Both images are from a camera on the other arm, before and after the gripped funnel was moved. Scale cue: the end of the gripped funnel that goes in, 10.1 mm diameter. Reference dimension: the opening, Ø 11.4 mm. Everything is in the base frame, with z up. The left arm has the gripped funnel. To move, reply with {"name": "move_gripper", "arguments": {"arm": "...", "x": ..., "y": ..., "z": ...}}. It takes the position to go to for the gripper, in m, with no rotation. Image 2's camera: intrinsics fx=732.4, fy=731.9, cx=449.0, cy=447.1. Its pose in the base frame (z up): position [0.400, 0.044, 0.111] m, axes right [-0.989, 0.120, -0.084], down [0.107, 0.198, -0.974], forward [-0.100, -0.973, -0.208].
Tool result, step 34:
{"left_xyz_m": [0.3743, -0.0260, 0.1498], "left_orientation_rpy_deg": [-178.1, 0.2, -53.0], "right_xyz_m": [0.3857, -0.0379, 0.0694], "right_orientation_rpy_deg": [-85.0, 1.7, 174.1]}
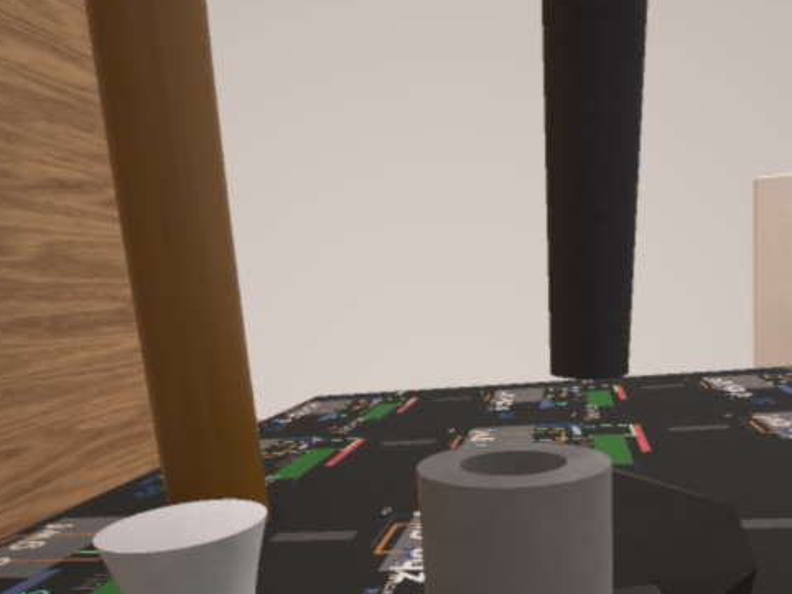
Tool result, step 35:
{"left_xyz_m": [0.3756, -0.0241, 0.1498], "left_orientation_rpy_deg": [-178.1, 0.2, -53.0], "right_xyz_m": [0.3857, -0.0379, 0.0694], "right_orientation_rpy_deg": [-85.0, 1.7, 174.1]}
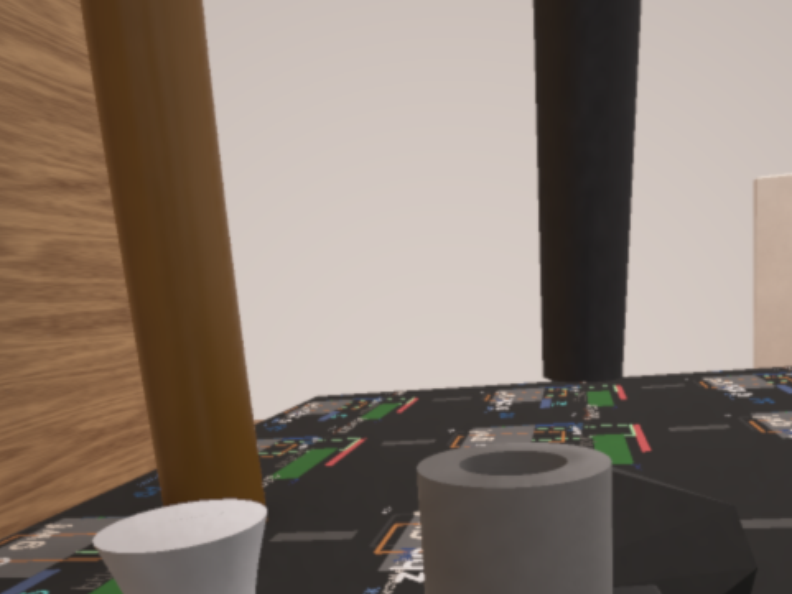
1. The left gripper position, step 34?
[0.3743, -0.0260, 0.1498]
